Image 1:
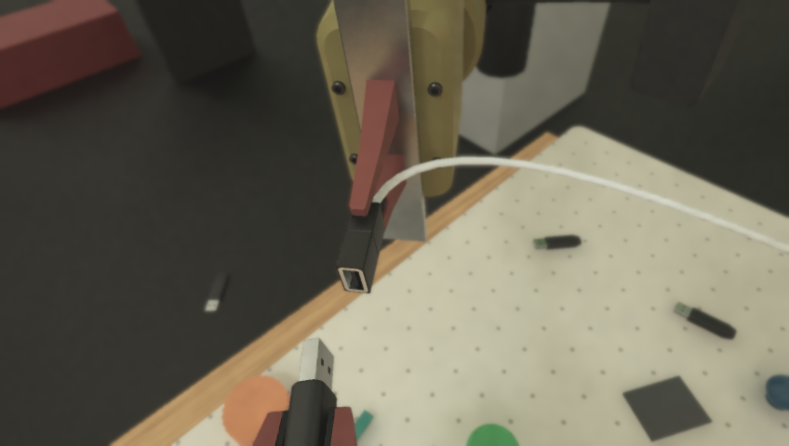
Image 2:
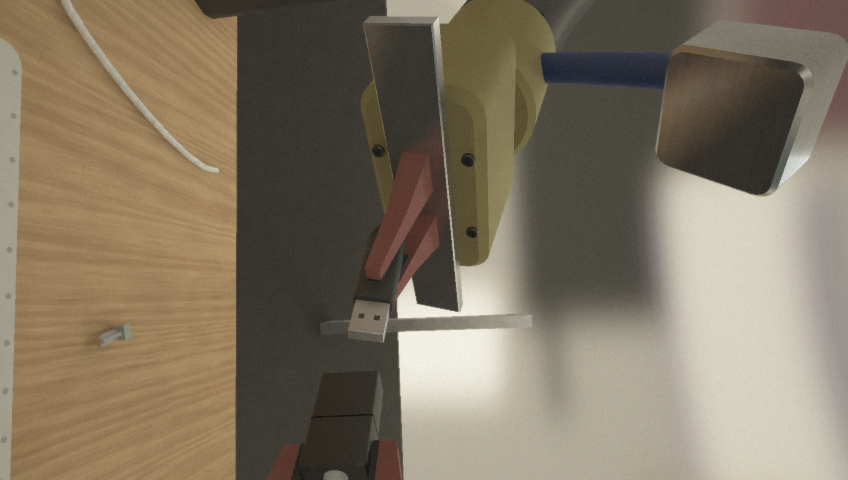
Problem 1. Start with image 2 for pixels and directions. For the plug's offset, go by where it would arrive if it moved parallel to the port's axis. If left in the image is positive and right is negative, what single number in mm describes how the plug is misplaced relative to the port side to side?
-1 mm
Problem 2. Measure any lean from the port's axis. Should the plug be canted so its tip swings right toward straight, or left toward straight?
Right
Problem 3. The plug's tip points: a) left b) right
a
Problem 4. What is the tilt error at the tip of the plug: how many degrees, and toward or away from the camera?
13° away from the camera
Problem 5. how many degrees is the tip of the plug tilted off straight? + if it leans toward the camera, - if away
-13°
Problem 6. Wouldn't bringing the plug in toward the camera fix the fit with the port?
Yes
